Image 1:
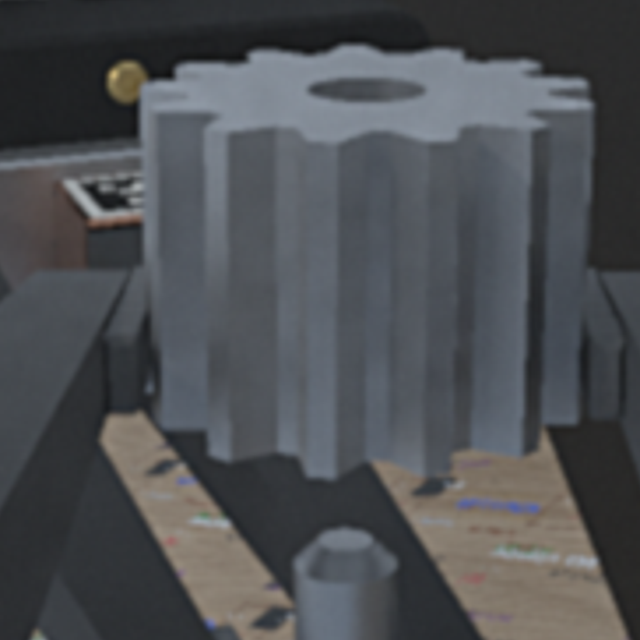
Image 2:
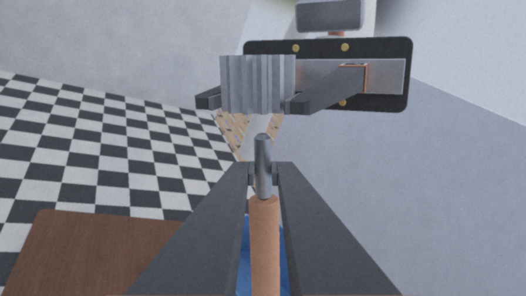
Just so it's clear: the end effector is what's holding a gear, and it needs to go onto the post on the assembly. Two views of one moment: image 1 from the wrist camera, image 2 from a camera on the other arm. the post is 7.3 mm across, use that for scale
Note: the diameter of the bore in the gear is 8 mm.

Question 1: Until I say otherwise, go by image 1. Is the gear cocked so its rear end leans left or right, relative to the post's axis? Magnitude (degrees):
0 deg
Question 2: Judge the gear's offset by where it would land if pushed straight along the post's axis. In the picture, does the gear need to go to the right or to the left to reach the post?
It needs to go to the left.
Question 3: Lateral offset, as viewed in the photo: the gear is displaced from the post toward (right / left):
Right
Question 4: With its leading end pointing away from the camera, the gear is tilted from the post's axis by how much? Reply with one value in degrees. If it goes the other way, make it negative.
+2
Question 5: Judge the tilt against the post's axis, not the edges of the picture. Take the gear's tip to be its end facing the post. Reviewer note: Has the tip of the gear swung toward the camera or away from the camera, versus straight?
The tip has swung 2° away from the camera.
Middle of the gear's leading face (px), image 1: (364, 393)
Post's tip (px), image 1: (345, 539)
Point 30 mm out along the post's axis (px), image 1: (345, 115)
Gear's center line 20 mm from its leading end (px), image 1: (366, 109)
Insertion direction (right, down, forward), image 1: [0.01, 0.98, 0.22]
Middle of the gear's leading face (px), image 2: (258, 109)
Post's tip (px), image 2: (262, 133)
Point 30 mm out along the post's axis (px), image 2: (260, 60)
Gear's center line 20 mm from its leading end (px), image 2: (257, 58)
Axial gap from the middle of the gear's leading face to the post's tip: 0.0105 m
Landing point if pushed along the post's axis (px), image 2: (258, 134)
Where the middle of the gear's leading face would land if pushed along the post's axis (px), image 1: (363, 536)
